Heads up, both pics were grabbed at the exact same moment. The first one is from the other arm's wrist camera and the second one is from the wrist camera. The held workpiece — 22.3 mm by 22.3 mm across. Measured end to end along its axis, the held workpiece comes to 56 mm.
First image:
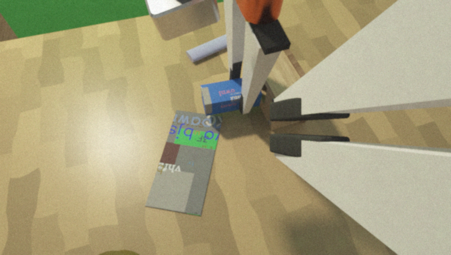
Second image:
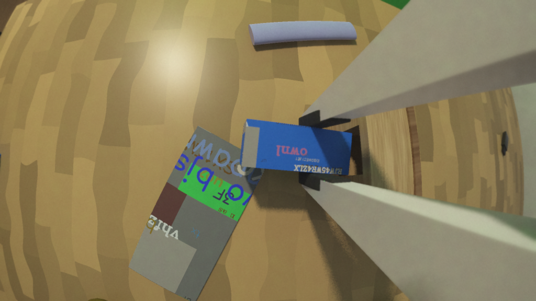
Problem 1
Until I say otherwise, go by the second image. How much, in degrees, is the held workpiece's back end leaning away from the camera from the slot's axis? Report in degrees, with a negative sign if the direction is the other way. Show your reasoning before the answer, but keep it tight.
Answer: If it were straight, the held workpiece would be seen about 60° from end-on
It's seen about 61° from end-on
Its back end leans 61 - 60 = 1° away from the camera, so its leading end points towards the camera
=> 1
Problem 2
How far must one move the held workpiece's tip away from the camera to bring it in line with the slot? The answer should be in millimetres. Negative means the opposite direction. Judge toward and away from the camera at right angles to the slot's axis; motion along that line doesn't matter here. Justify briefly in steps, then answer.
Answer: The second image: leading end at [340, 153], slot at [348, 152]
The first image: leading end at [257, 90], slot at [260, 87]
Let g be the gap along the axis, d the offset away from the second image's camera, and s the offset downward in the second image
s ≈ 0.7 mm
In the second image it looks 4.4 mm out along the axis: 0.85 g + 0.53 d = 4.4
In the first image it looks 2.8 mm across the axis (down is positive): 0.51 d + 0.86 s = 2.8
Solving: g = 2.5 mm, d = 4.3 mm
=> -4.3
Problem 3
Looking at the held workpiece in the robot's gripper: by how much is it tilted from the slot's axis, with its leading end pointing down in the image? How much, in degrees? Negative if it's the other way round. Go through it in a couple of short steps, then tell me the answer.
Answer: Leading end at [340, 153]
50 mm back along its center line: [254, 144]
If it were straight, that would be at [253, 154]
The difference has a component of 9.8 px up in the image
At about 1.94 px/mm, that's 9.8 / 1.94 = 5.1 mm
Its back end leans asin(5.1 / 50) = 6° that way, so its leading end points down in the image
=> 6
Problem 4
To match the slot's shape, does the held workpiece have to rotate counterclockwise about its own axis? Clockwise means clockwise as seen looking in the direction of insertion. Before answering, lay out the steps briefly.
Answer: Across its leading end, its midline runs from [338, 173] to [342, 134]
Matched to the slot, that would run from [340, 173] to [341, 134]
So it's rolled about 8° clockwise
=> Yes
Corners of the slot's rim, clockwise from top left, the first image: [256, 69], [266, 88], [264, 104], [254, 86]
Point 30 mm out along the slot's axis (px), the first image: [232, 94]
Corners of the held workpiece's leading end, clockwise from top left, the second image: [333, 135], [352, 133], [348, 175], [330, 171]
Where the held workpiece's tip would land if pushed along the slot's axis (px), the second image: [344, 153]
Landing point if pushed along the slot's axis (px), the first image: [260, 90]
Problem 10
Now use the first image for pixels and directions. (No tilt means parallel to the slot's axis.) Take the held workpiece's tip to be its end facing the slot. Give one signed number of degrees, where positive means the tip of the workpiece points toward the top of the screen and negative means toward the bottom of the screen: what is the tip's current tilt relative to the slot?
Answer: -5
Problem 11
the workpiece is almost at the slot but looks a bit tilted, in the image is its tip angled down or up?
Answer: its tip is angled down.
